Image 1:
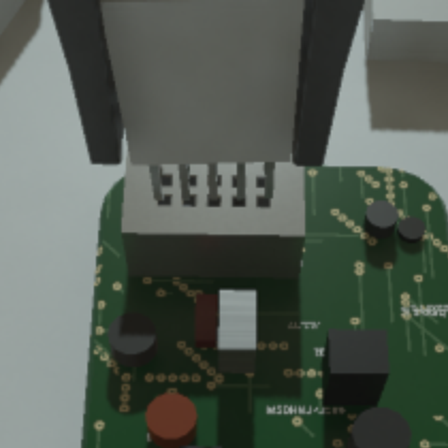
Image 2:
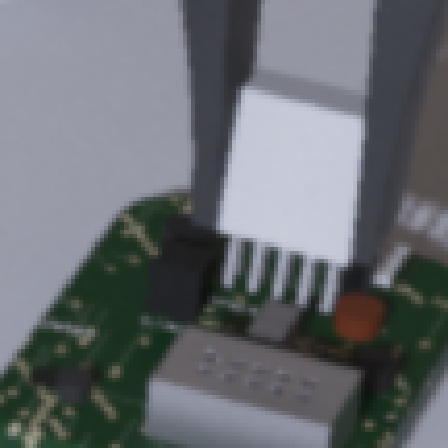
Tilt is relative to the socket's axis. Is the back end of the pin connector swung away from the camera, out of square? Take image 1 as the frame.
No
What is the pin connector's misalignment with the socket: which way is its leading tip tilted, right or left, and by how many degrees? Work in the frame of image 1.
Right, 2 degrees
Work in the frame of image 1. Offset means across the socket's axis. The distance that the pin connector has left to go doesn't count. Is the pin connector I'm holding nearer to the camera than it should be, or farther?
It's nearer than it should be.
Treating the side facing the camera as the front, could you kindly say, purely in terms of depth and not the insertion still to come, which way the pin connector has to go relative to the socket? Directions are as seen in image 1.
Toward the back
